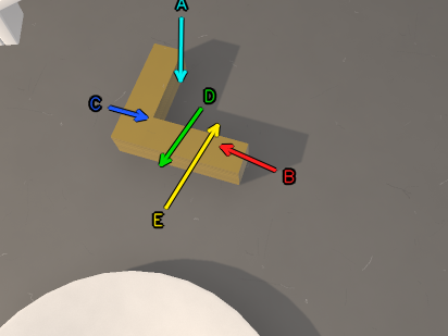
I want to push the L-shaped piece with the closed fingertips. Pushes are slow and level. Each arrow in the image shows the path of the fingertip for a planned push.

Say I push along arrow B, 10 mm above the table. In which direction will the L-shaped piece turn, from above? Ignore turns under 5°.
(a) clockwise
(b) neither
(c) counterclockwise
b

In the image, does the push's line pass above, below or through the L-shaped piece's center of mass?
Through it

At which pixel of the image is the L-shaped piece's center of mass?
[171, 123]

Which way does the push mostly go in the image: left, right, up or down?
left

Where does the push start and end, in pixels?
From [274, 170] to [222, 146]
